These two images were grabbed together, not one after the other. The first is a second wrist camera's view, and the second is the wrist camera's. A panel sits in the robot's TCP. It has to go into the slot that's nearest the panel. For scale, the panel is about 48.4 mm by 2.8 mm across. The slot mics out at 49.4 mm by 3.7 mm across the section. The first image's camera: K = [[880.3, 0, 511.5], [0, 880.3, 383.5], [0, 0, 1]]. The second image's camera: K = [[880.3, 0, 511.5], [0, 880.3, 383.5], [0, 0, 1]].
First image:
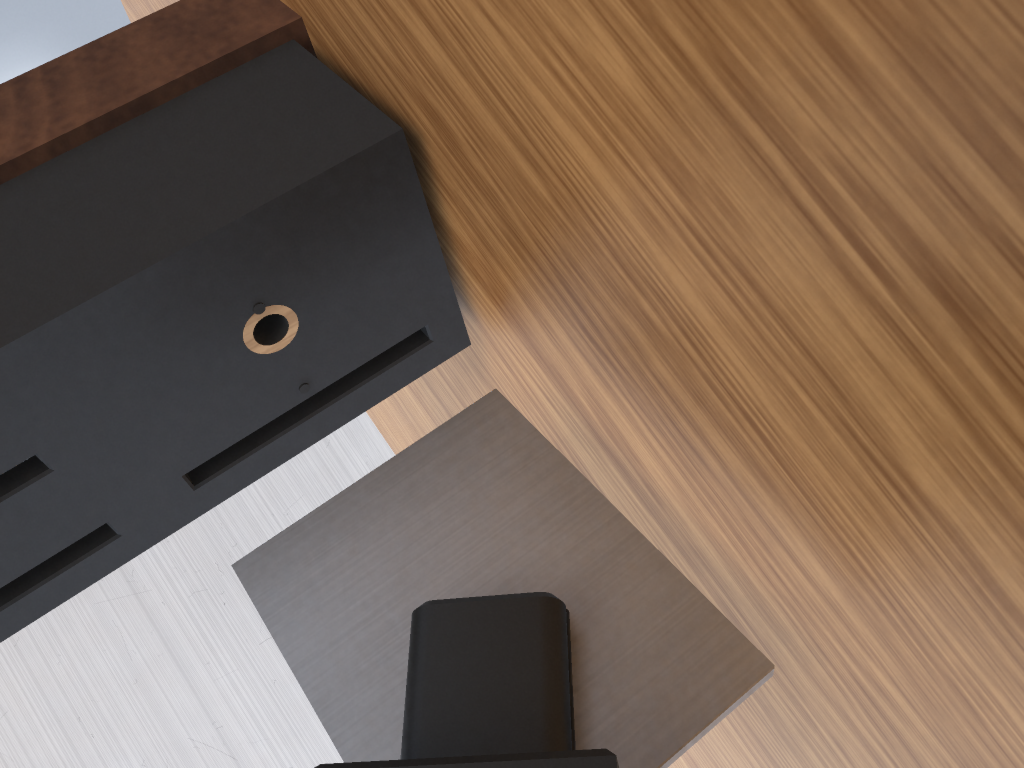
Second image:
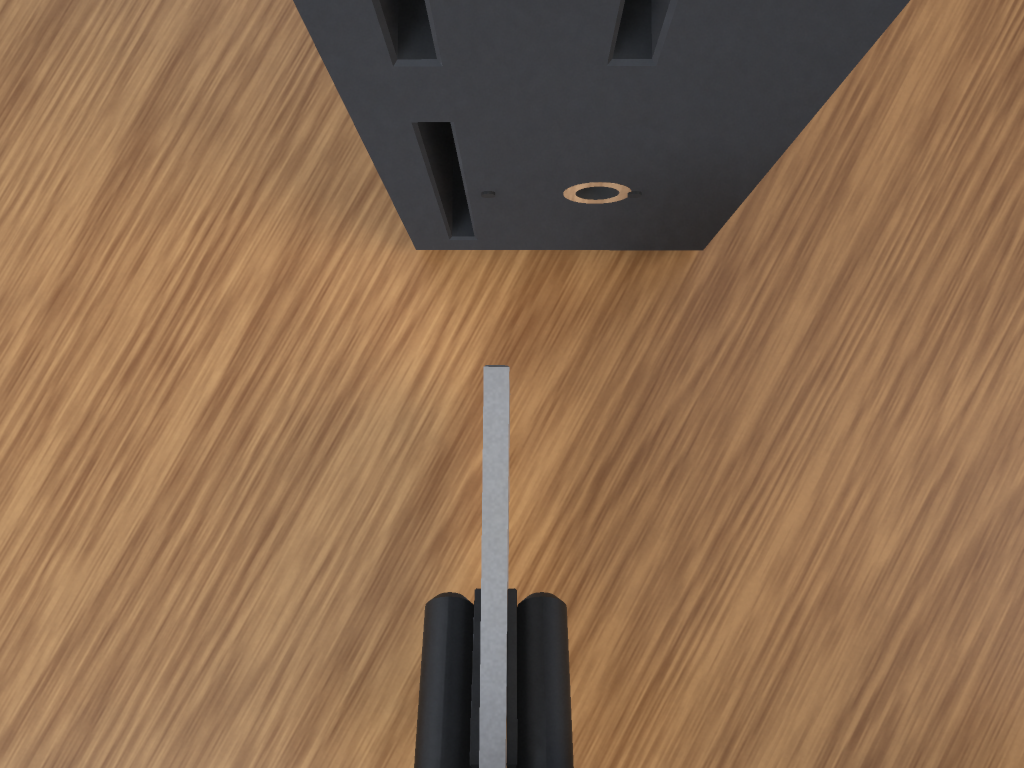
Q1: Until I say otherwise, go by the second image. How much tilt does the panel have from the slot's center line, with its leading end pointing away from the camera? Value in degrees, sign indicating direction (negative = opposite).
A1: -1
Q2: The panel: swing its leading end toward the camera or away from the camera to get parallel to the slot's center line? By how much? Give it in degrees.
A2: away, 1°
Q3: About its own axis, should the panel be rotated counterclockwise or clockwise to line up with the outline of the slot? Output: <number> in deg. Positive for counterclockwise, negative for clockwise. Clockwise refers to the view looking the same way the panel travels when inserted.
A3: 1
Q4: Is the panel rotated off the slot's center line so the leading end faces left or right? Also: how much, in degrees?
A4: 0°
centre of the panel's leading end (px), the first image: [371, 476]
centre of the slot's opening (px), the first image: [314, 405]
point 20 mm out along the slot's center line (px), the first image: [365, 476]
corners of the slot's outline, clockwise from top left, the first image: [185, 476], [426, 327], [431, 340], [195, 488]
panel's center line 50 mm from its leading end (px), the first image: [570, 732]
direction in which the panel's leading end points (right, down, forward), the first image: [-0.58, -0.56, 0.59]
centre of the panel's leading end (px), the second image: [499, 381]
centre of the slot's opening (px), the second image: [451, 193]
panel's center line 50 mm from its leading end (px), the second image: [495, 760]
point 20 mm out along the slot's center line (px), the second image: [449, 336]
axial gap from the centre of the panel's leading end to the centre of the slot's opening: 26.2 mm
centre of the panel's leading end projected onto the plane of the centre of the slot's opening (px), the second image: [500, 193]
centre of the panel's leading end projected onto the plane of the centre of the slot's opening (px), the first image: [301, 380]
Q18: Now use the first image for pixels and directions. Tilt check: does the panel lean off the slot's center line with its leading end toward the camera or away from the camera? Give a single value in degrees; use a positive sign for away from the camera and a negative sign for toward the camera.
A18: 0
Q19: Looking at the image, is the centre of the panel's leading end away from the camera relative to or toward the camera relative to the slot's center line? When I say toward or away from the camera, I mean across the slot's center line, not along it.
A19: toward
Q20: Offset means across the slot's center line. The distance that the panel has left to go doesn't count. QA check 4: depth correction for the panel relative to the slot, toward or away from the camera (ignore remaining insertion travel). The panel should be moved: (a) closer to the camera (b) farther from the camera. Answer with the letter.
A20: b
